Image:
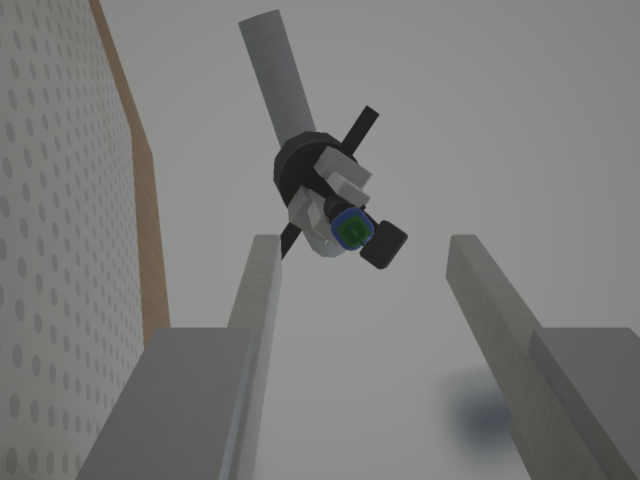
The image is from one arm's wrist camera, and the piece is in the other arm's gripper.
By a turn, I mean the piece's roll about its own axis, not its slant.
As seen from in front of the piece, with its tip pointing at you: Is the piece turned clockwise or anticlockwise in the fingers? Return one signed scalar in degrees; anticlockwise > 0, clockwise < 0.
-19
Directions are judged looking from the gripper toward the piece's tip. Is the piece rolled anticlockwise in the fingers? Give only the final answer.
yes
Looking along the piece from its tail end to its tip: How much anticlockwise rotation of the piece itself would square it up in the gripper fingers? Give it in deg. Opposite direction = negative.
-19
